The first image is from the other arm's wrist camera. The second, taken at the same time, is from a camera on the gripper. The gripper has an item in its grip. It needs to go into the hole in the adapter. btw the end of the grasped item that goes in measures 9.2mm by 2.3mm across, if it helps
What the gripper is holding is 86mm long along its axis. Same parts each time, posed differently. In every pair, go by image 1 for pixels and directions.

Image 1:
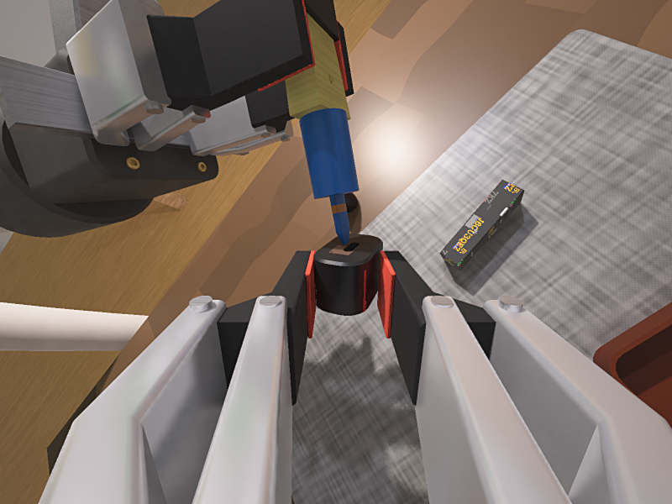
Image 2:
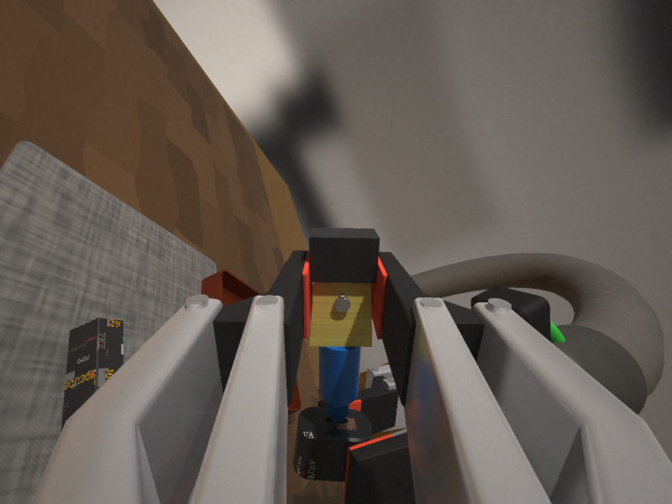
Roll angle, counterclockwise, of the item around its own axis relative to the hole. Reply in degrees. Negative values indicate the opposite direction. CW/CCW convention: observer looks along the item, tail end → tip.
-2
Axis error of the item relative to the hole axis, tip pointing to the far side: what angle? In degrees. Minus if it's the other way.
-11
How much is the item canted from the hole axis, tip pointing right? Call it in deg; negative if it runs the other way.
10
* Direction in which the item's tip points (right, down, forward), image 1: [0.18, 0.97, 0.16]

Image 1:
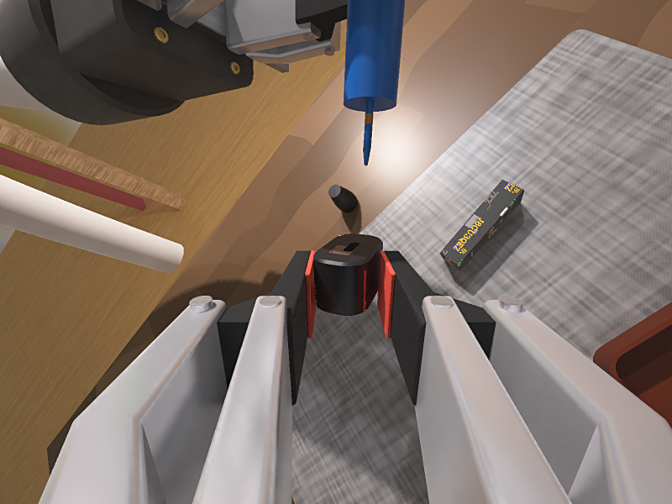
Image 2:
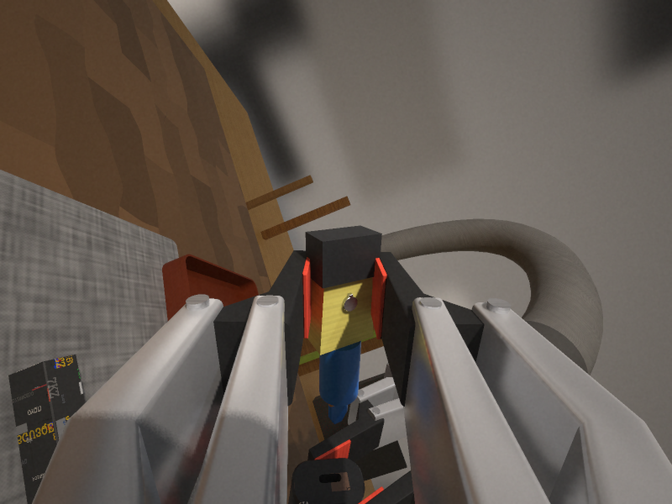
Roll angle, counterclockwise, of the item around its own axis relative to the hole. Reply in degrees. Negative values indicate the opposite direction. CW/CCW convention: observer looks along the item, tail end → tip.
19
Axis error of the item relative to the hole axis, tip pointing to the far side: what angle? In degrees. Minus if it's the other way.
-7
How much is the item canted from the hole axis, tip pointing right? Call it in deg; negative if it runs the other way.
-2
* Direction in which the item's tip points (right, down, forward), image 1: [-0.04, 0.97, 0.23]

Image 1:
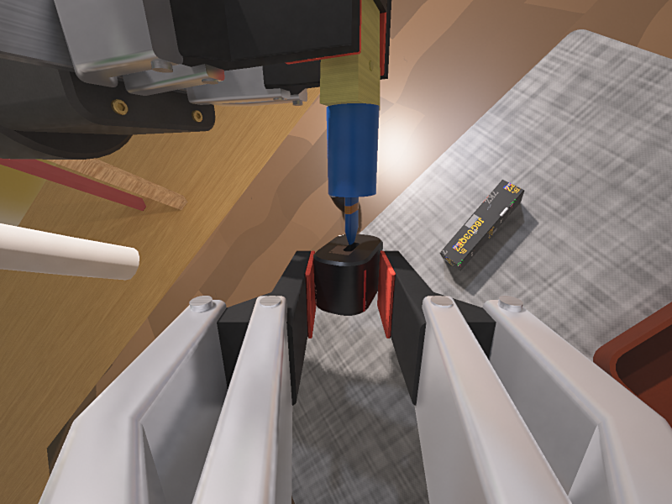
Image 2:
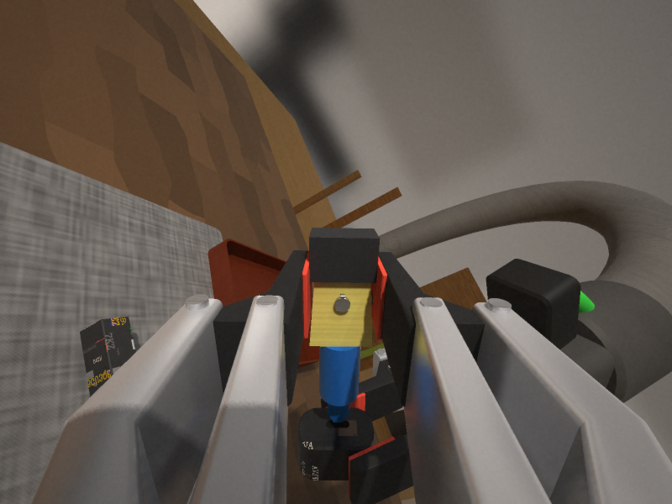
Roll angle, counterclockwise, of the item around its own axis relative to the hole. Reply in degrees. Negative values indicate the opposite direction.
0
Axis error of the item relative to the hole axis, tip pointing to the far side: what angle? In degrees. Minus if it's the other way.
0
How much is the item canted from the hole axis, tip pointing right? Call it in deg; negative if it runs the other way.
0
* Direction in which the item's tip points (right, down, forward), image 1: [0.01, 0.94, 0.35]

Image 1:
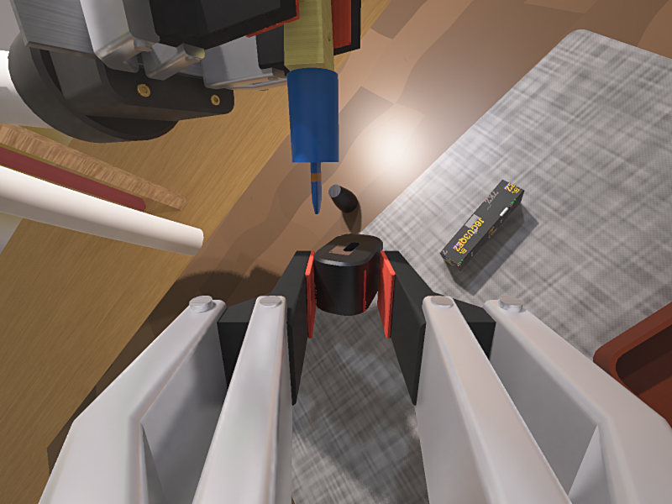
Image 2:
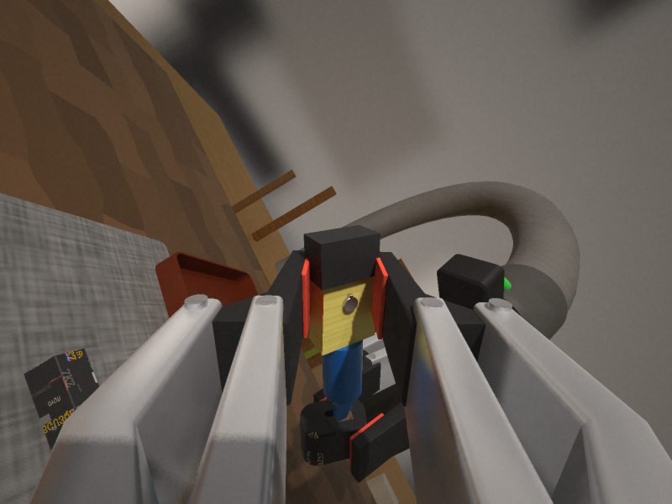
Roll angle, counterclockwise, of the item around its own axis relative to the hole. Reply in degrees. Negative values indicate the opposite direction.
15
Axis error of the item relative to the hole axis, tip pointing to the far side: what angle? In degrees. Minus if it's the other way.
-2
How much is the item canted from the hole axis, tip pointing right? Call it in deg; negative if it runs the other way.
0
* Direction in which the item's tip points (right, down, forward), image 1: [0.01, 0.95, 0.31]

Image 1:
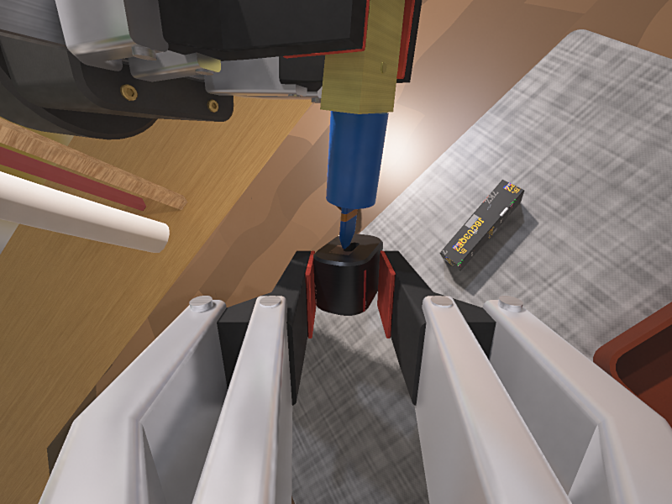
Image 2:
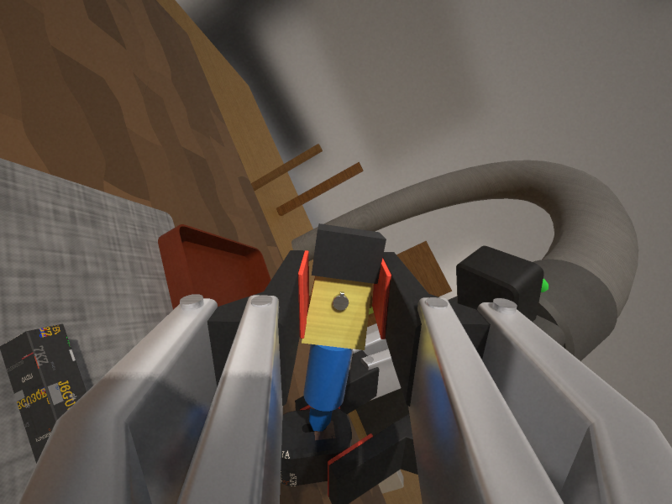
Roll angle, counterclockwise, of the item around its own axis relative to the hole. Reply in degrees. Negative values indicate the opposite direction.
-8
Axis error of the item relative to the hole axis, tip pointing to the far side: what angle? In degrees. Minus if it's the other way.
10
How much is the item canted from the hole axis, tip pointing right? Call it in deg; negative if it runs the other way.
-5
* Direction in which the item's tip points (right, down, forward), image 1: [-0.07, 0.86, 0.51]

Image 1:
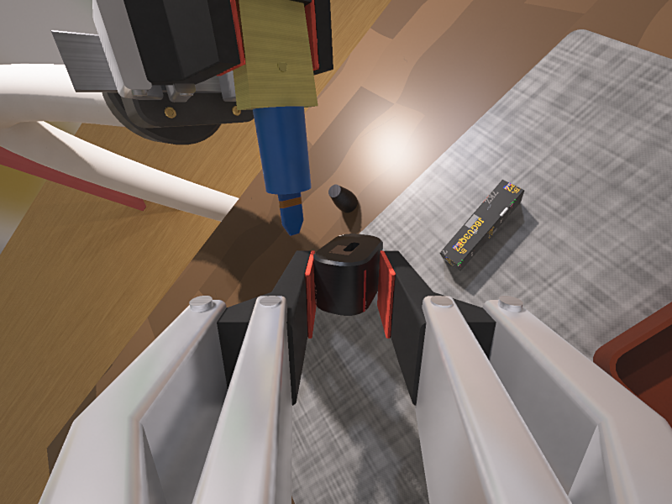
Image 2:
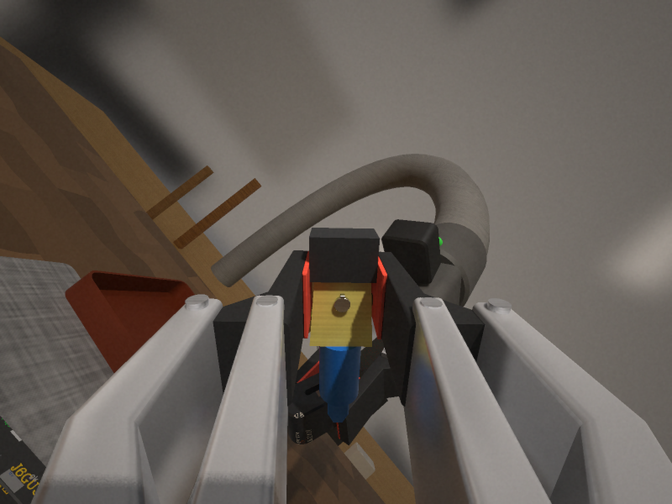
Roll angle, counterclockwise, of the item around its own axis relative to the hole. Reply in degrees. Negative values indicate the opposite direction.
-29
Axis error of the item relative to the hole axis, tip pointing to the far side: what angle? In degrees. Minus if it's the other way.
5
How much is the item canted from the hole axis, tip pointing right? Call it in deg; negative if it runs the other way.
3
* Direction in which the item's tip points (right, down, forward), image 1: [0.05, 0.90, 0.43]
